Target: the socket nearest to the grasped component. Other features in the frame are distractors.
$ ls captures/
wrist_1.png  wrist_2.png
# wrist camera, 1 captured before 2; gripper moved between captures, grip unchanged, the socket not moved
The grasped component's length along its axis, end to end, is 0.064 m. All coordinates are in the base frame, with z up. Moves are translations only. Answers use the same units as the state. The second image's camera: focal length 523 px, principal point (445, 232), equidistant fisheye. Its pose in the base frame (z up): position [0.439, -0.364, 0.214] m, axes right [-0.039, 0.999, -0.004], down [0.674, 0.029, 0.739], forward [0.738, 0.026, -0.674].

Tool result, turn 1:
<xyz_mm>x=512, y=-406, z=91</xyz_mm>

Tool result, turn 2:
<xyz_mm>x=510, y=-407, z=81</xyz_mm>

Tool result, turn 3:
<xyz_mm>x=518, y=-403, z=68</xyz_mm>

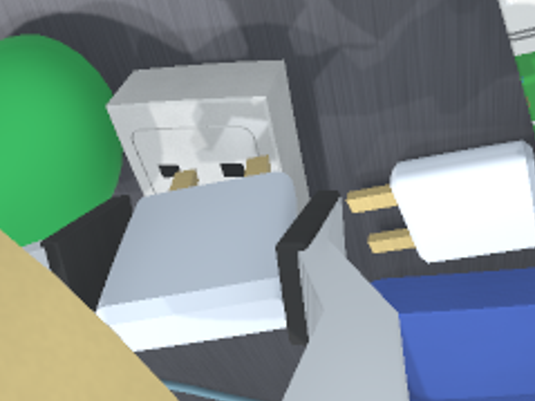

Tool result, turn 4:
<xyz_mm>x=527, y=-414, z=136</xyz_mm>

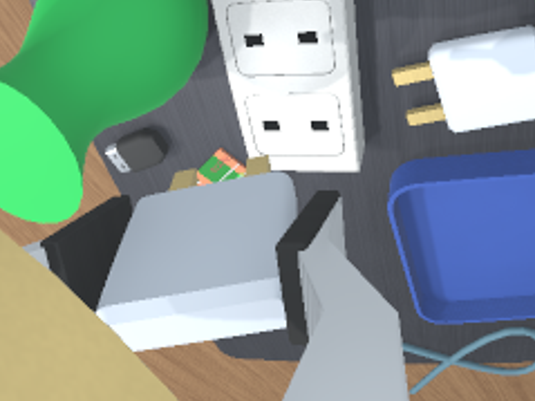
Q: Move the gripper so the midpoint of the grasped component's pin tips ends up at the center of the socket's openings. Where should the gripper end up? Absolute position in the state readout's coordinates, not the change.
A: x=523, y=-414, z=64
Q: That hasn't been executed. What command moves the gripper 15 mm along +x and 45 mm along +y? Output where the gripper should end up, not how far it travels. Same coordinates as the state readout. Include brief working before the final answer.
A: Now at x=527, y=-414, z=136
Move by x=15, y=45, z=0
x: 527 + 15 = 542
y: -414 + 45 = -369
z: 136 + 0 = 136
Answer: x=542, y=-369, z=136
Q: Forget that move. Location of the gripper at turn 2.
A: x=510, y=-407, z=81
